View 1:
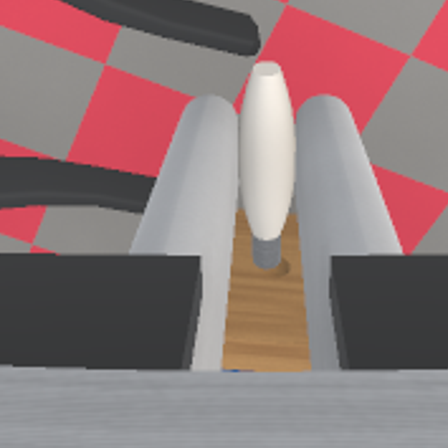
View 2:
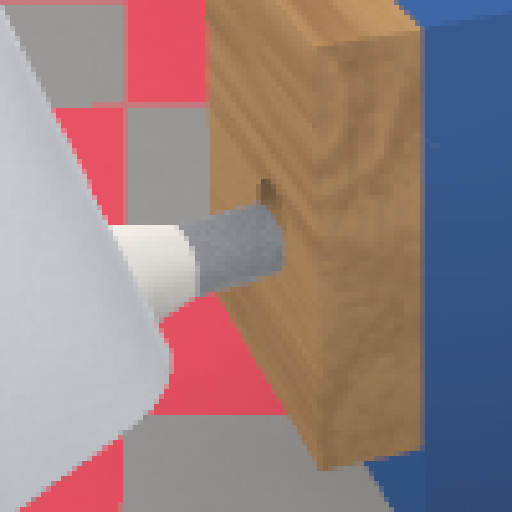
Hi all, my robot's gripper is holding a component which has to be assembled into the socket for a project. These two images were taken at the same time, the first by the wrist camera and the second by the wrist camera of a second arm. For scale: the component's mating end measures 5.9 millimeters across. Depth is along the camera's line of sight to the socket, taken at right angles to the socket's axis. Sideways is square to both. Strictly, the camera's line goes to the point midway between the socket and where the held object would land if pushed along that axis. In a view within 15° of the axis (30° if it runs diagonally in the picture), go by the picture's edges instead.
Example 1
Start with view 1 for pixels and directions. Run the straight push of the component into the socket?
No. Tilt the component's tail end 7° right, pivoting on its leading end. Move the component 1.8 mm right. Then push it straight in.

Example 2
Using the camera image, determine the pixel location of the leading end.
[266, 259]

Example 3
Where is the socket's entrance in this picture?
[274, 265]

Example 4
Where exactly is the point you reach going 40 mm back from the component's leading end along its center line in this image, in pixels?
[266, 100]

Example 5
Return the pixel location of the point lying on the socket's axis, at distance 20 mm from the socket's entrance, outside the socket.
[287, 193]

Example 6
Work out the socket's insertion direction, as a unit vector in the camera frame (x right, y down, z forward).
[-0.12, 0.78, 0.61]

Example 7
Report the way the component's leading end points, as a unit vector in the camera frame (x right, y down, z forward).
[0.00, 0.79, 0.61]

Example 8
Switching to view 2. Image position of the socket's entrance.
[272, 219]

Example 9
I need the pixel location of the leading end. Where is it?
[268, 237]

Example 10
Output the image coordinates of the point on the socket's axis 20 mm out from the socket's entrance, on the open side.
[53, 261]

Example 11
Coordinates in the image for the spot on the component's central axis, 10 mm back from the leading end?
[165, 267]

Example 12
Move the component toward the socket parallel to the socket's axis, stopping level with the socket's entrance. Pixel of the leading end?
[280, 235]

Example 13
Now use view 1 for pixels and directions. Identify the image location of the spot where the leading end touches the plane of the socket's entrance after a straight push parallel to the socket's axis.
[266, 263]
